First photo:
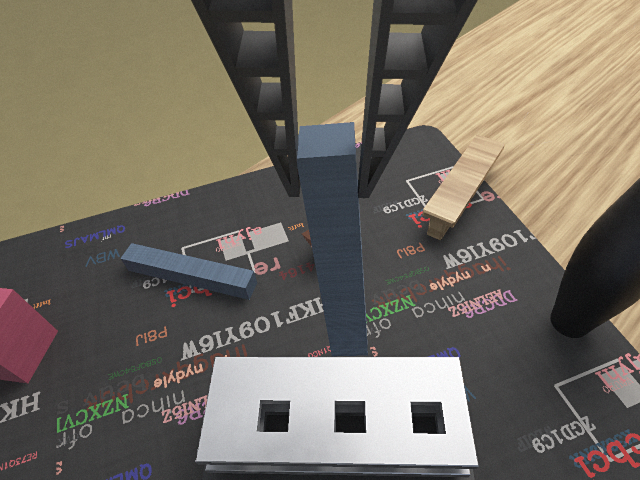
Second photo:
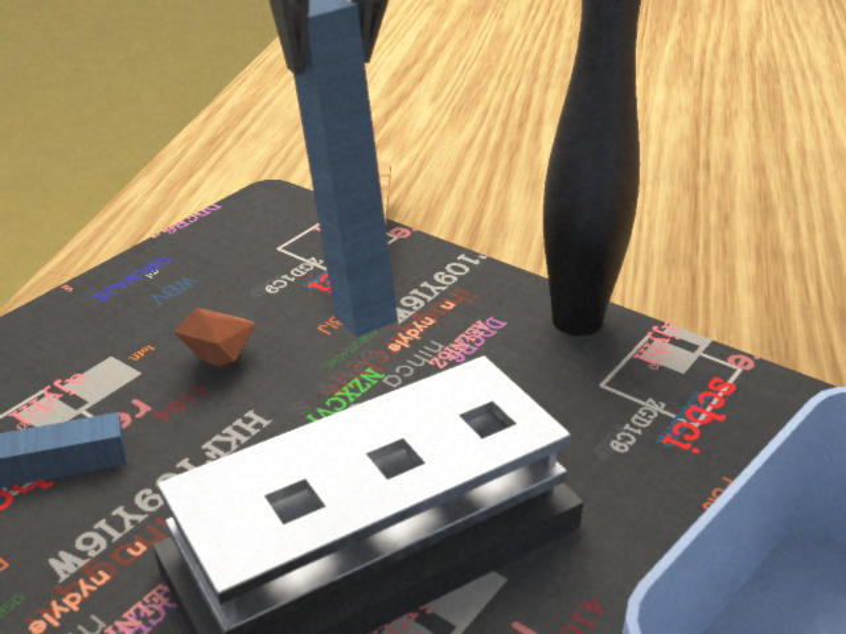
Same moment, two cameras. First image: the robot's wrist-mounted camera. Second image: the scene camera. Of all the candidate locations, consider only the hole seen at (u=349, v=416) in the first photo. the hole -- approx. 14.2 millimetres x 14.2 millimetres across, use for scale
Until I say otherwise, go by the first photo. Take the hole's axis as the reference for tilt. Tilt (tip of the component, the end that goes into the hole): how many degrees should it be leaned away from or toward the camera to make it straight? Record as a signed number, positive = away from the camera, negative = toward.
4°

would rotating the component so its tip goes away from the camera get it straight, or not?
yes

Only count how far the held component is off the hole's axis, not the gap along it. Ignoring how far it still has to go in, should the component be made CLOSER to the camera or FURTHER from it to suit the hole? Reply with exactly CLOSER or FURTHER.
CLOSER

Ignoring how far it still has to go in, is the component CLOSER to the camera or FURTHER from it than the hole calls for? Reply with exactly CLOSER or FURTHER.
FURTHER

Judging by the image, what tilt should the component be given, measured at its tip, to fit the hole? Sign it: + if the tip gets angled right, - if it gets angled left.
-3°
